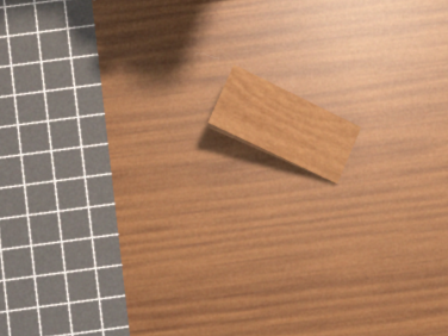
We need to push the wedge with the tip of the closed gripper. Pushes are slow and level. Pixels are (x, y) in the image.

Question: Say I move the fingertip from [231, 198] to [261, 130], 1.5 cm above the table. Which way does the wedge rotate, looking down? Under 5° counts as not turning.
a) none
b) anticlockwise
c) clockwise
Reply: a
